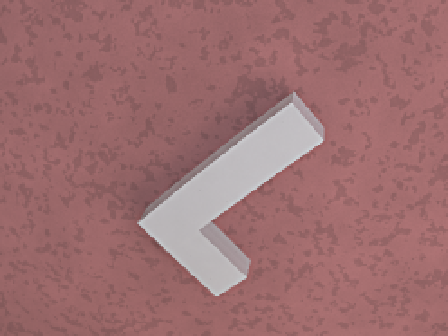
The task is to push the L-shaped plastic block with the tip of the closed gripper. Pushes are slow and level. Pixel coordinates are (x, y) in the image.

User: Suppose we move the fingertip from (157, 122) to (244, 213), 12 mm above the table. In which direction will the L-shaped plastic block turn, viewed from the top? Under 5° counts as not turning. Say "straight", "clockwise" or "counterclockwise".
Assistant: clockwise
